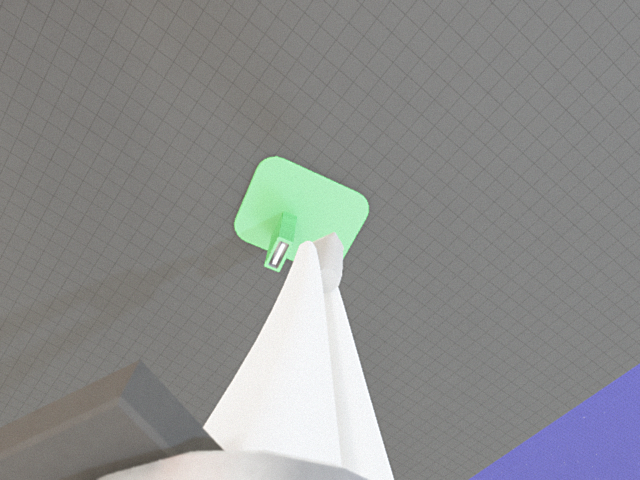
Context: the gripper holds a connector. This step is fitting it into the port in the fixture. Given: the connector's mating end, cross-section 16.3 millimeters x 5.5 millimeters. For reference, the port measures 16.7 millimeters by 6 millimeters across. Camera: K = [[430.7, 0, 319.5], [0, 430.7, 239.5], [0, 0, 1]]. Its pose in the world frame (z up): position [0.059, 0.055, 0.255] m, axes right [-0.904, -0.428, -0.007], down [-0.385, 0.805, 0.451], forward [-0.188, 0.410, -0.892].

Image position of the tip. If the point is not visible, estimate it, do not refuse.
[321, 243]

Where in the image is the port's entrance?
[278, 255]

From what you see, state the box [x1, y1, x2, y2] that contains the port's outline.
[268, 240, 289, 268]

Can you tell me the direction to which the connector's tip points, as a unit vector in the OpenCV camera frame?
[0.07, -0.42, 0.90]

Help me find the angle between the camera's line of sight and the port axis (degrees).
29.4°

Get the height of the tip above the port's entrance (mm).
25 mm

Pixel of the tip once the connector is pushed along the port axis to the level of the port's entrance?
[322, 220]

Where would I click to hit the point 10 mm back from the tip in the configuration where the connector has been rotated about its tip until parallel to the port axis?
[321, 254]

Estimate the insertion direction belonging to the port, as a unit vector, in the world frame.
[0.00, 0.00, -1.00]

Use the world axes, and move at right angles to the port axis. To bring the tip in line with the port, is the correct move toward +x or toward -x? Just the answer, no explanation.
+x

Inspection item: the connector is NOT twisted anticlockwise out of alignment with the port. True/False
True

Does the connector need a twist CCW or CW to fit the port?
It needs a 35.8° twist CCW.

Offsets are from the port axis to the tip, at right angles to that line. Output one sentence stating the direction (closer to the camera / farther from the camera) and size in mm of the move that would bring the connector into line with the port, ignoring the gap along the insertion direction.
Move it 23 mm farther from the camera.

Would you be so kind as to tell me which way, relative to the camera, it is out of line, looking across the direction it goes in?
Toward the camera

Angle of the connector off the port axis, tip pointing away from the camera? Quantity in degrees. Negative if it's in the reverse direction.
1.2

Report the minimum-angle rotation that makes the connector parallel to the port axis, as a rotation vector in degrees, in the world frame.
[0, -4, 0]
